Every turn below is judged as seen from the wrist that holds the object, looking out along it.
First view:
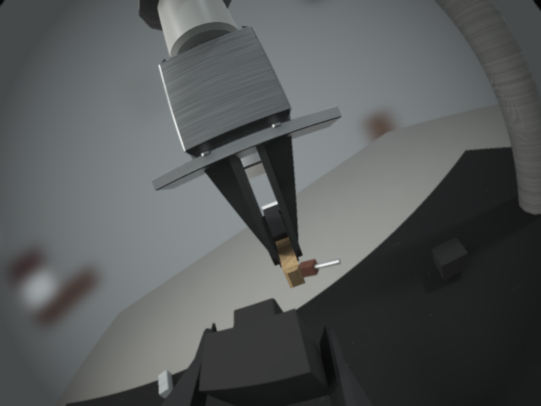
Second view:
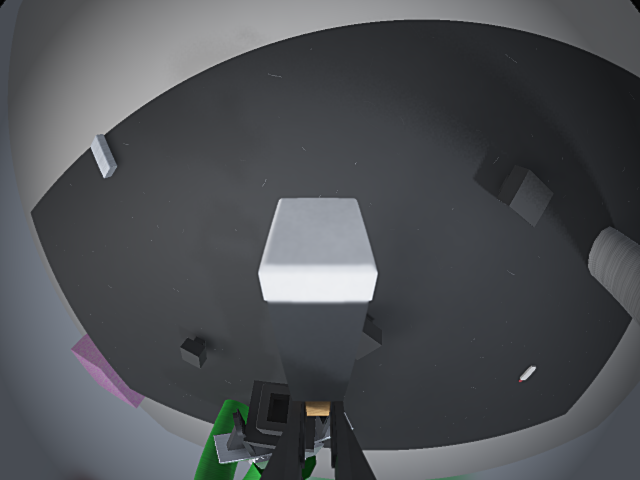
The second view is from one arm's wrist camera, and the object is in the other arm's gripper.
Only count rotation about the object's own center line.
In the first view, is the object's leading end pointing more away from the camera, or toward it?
away
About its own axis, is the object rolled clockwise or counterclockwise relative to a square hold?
counterclockwise
